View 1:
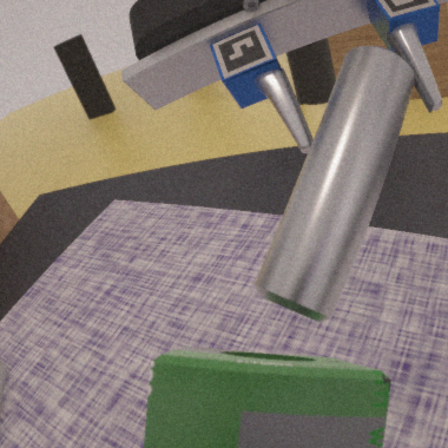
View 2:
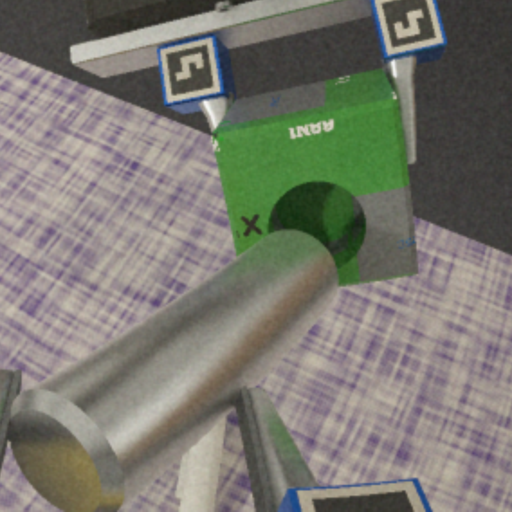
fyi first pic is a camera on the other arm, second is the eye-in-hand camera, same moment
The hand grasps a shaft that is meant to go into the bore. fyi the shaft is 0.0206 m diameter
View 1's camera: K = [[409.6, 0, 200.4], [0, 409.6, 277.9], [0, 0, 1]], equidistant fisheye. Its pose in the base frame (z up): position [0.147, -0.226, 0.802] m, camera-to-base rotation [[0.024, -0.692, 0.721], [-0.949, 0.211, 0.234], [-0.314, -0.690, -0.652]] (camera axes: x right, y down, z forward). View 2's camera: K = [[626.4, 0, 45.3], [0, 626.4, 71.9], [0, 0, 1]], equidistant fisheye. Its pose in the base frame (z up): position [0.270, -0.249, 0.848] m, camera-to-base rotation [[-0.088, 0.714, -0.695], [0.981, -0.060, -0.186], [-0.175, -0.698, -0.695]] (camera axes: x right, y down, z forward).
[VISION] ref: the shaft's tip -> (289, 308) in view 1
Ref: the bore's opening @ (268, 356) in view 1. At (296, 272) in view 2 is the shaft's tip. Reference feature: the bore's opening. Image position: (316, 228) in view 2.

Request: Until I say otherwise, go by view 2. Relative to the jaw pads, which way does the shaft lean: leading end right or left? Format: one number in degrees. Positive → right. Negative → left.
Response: 39
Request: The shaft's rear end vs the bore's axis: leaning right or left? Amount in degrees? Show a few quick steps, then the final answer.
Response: Leading end at (296, 272)
50 mm back along its center line: (157, 389)
If it were straight, that would be at (264, 428)
The difference has a component of 114.6 px left
At about 6.75 px/mm, that's 114.6 / 6.75 = 17.0 mm
Its rear end leans asin(17.0 / 50) = 20° that way, so its leading end points right
So: 20° left
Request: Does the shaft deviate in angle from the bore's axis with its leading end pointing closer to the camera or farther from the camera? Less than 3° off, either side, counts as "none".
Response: none
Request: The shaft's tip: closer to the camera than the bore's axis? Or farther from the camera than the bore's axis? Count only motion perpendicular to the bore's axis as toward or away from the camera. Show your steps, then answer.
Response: View 2: leading end at (296, 272), bore at (316, 228)
View 1: leading end at (289, 308), bore at (268, 356)
Let g be the gap along the axis, d the offset away from view 2's camera, and s the offset to the right in view 2
s ≈ -3.2 mm
In view 2 it looks 9.5 mm out along the axis: 0.4 g + 0.92 d + 0.03 s = 9.5
In view 1 it looks 11.8 mm out along the axis: 1.0 g + 0.06 d + 0.01 s = 11.8
Solving: g = 11.5 mm, d = 5.4 mm
So: Farther
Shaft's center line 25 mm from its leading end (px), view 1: (328, 214)
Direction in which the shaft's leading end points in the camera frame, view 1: [-0.39, 0.92, 0.03]
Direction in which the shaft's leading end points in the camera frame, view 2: [0.71, -0.11, 0.69]
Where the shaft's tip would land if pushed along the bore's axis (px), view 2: (300, 249)
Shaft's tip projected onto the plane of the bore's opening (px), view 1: (285, 356)
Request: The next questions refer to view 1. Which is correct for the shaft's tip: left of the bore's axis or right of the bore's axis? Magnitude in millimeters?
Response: 4.0 mm right
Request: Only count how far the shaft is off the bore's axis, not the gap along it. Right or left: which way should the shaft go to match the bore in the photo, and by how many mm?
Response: Left, 4.0 mm
